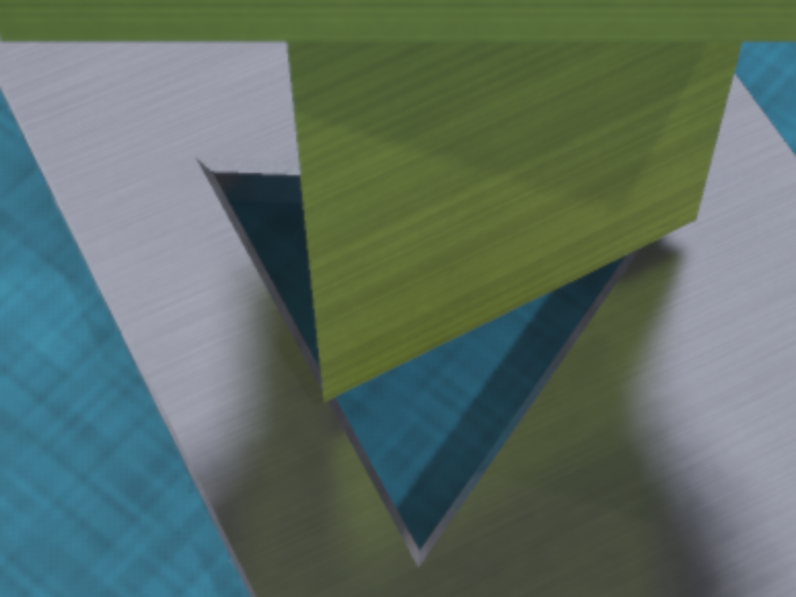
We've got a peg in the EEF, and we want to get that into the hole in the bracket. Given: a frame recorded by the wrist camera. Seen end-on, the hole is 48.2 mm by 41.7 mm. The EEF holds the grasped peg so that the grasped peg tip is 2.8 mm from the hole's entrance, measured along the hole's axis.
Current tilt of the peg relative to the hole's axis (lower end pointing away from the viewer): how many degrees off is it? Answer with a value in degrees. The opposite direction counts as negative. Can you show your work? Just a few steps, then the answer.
If it were straight, the peg would be seen about 34° from end-on
It's seen about 38° from end-on
Its rear end leans 38 - 34 = 4° away from the viewer, so its lower end points toward the viewer
Final answer: -4
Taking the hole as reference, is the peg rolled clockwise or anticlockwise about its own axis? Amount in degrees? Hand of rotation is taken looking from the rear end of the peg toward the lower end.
Clockwise, 27°
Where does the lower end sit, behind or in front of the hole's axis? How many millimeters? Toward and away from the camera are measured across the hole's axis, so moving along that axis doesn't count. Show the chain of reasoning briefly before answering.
Lower end at (452, 220), hole at (434, 290)
Gap along the axis ≈ 2.8 mm
Pushed straight in, it lands at (451, 236)
Its miss has a component of 54.1 px away from the viewer
Scale that way ≈ 8.44 px/mm
Offset = 54.1 / 8.44 = 6.4 mm
Final answer: Behind, 6.4 mm
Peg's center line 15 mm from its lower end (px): (455, 118)
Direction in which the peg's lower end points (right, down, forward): [0.00, 0.46, 0.89]
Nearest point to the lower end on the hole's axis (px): (434, 274)
